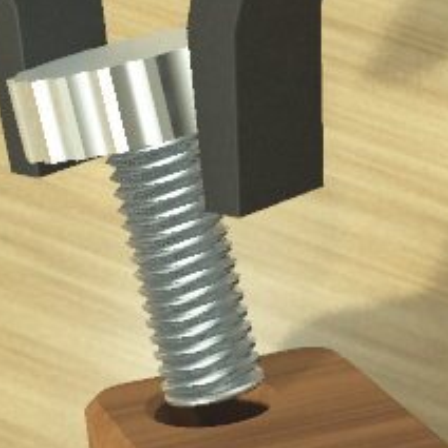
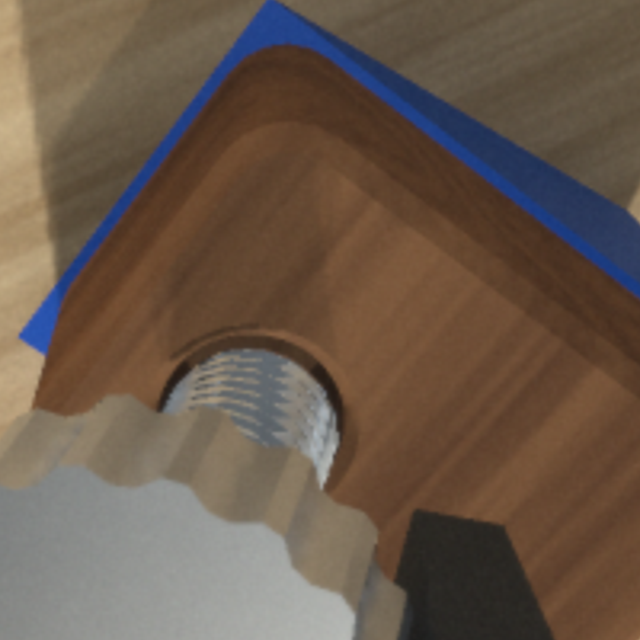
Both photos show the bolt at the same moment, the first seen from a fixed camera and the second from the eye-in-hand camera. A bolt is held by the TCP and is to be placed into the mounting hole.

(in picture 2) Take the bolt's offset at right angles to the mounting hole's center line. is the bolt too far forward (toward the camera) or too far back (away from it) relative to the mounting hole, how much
too far forward, 0.7 mm
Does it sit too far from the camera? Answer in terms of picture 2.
No.
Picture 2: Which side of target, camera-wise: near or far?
Near.
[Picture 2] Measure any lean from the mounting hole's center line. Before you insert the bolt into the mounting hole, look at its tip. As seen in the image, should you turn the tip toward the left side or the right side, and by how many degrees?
The left side, 10 degrees
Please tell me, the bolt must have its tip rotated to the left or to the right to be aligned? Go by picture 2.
To the left.
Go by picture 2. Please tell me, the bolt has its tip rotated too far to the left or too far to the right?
Too far to the right.
